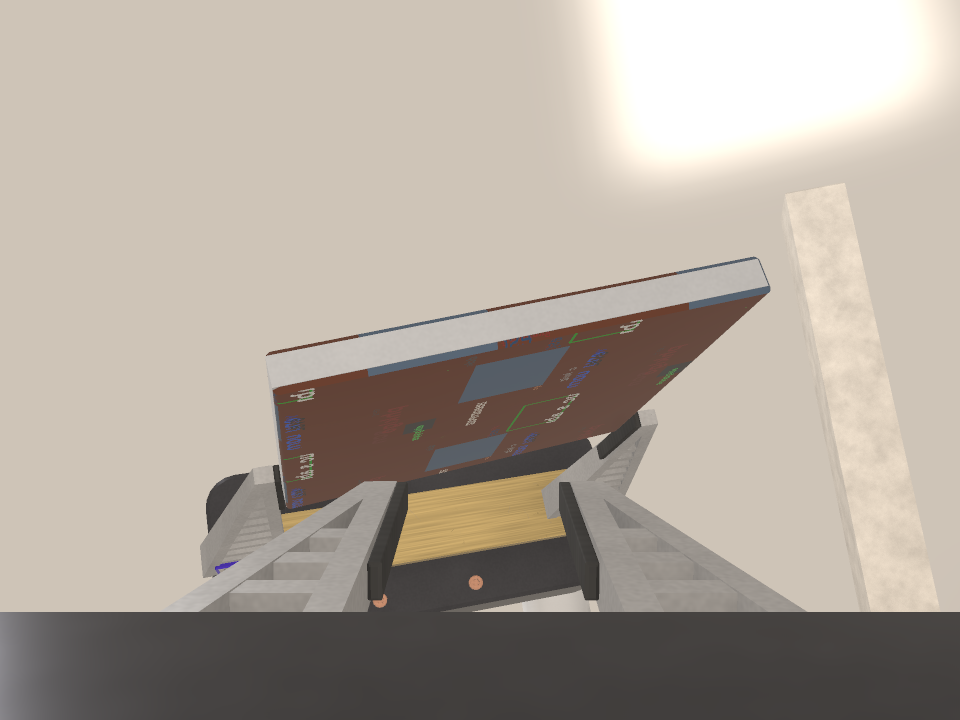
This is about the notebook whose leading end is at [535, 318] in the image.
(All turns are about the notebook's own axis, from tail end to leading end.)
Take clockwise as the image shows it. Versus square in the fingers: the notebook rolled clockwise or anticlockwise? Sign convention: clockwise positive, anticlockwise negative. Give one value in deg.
-5

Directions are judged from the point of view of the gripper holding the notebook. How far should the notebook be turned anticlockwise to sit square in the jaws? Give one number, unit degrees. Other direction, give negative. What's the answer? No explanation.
+5

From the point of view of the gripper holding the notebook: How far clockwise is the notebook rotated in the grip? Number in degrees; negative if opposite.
+5

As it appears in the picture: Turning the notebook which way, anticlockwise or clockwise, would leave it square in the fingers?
Clockwise
